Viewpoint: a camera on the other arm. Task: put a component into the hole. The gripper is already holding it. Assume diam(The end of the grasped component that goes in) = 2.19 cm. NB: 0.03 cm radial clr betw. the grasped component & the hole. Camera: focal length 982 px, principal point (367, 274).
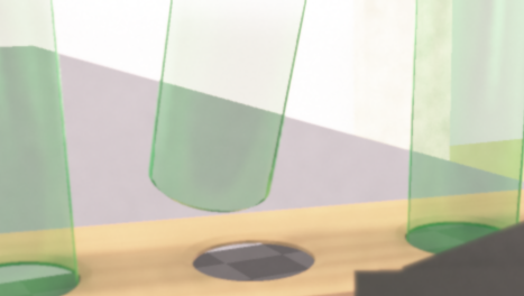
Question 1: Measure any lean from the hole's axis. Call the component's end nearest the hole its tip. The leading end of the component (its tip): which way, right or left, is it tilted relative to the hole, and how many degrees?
Left, 10°
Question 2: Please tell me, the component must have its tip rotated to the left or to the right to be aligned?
To the right.
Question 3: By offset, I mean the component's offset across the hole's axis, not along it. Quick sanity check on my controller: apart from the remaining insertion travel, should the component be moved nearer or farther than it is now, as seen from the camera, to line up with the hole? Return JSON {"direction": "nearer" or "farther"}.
{"direction": "nearer"}
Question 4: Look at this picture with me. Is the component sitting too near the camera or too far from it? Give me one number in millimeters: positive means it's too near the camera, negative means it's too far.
-3 mm
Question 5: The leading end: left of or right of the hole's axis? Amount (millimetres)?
Left, 8 mm
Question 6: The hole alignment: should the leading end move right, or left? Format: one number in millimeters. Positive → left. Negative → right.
-8
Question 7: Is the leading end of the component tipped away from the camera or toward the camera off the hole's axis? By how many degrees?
Away, 13 deg
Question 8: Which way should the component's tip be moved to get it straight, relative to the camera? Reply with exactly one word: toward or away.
toward
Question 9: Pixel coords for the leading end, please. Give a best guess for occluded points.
(209, 184)
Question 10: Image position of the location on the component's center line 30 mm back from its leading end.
(235, 25)
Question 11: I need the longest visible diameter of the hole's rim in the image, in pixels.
123 px
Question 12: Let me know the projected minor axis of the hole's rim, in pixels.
41 px
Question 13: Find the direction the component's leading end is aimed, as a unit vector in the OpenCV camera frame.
[-0.22, 0.82, 0.52]
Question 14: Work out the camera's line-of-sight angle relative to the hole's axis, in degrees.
70 deg
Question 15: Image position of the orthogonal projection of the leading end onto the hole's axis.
(252, 187)
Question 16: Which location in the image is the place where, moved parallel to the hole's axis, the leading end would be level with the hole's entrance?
(212, 251)
